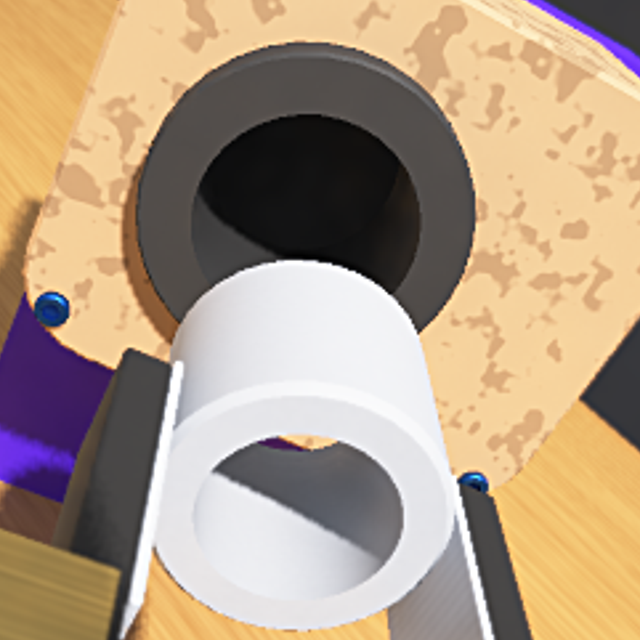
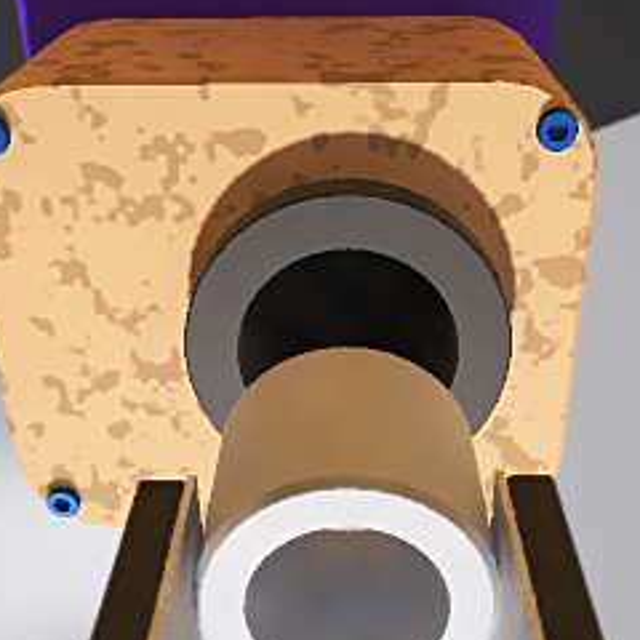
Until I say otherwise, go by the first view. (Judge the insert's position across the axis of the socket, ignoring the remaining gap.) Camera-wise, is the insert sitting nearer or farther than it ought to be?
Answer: farther
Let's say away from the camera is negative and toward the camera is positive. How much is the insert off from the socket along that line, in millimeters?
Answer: -3 mm
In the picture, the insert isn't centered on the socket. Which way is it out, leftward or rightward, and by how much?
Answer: Leftward, 1 mm
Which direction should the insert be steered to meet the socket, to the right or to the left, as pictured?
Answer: It should be steered to the right.
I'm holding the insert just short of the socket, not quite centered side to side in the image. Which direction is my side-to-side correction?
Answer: Rightward.
